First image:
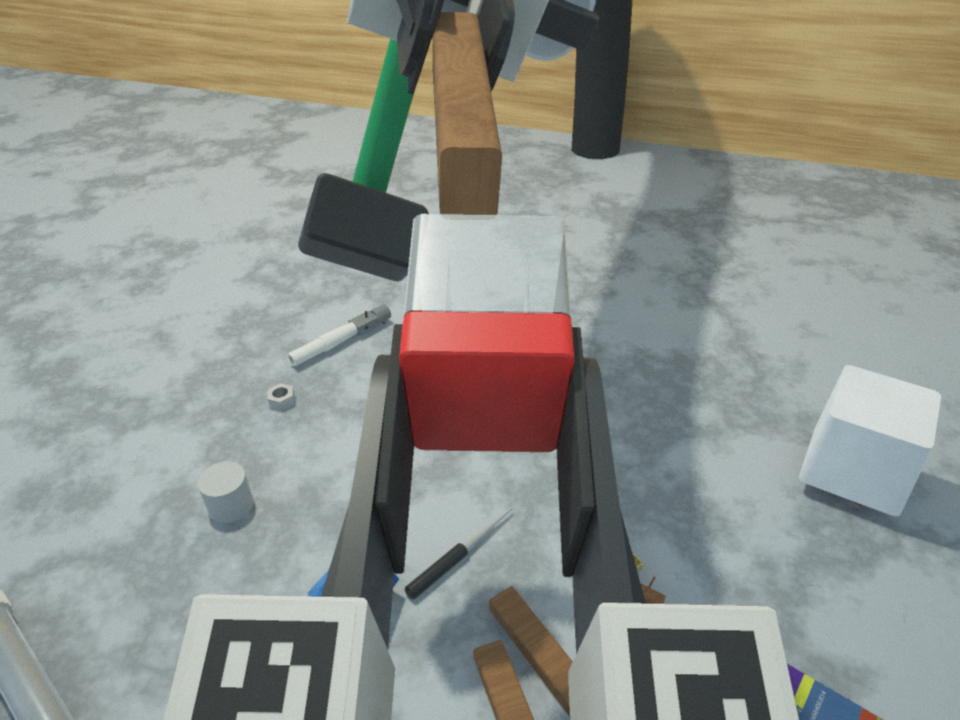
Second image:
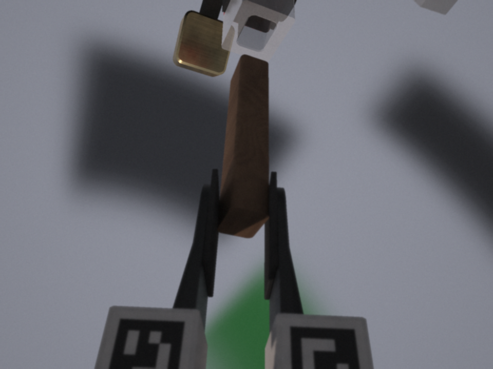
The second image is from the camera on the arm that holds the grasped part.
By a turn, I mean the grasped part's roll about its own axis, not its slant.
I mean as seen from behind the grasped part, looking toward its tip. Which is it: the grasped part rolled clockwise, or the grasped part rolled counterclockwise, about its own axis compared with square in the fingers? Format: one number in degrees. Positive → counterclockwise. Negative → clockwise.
-18
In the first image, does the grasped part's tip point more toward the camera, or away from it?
Toward
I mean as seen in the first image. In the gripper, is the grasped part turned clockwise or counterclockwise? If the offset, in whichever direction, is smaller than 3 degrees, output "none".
Counterclockwise
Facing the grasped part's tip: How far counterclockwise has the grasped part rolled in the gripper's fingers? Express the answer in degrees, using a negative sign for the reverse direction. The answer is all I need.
+18
